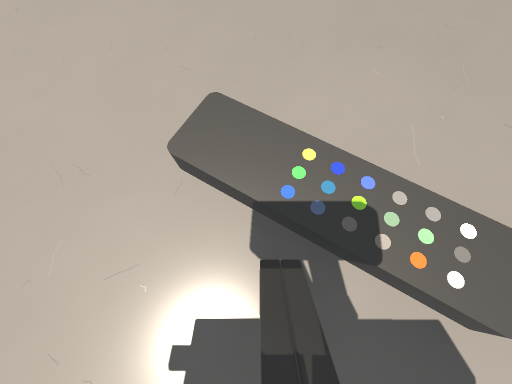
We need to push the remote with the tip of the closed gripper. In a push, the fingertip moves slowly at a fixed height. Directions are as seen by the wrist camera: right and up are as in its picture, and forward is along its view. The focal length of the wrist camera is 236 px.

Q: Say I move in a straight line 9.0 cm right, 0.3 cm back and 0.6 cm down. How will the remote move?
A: It slides, and turns counterclockwise by about 10° (seen from above).
